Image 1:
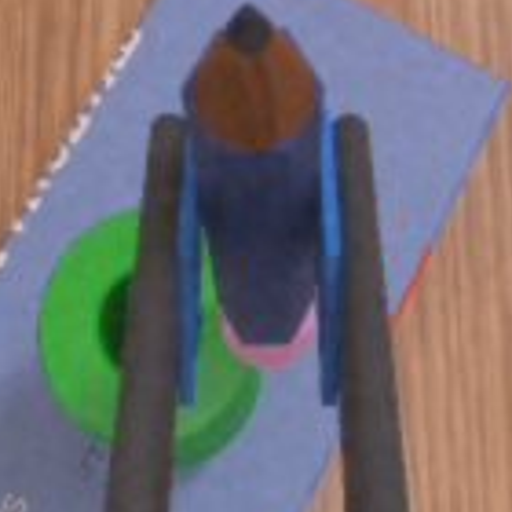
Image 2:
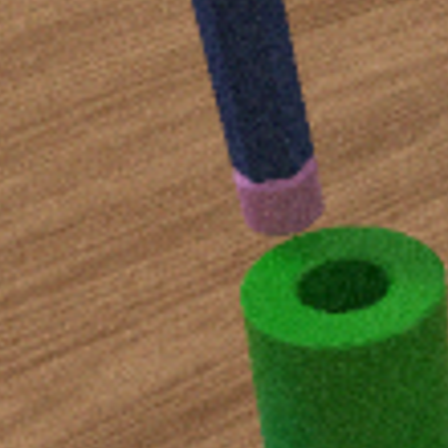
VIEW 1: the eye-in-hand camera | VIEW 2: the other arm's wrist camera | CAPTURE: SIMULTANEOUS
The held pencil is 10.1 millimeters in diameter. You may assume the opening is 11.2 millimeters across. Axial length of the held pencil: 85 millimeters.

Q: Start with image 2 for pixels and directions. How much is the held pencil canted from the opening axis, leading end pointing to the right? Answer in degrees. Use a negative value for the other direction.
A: 4
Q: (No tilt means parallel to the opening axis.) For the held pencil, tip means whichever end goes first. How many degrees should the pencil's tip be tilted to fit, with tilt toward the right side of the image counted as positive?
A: -4°
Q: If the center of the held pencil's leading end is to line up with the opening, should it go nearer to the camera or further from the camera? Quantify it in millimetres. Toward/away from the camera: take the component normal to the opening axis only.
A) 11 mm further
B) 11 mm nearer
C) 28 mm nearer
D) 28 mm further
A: B
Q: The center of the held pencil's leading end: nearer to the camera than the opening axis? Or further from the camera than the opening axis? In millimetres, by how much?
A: 11 mm further
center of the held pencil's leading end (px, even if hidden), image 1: [267, 319]
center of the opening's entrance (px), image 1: [149, 322]
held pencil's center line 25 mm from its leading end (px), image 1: [263, 259]
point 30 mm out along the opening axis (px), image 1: [128, 280]
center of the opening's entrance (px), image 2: [342, 281]
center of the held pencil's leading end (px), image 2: [285, 216]
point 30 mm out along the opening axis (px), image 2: [318, 57]
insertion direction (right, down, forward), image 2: [0.06, 0.82, 0.58]
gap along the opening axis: 3 mm
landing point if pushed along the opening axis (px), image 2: [288, 234]
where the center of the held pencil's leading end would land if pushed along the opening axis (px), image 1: [266, 322]
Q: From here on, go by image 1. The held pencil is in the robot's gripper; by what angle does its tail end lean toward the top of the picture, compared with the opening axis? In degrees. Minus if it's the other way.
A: 5
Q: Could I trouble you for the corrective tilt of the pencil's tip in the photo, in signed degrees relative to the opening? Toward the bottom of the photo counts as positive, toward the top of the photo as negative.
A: -5°
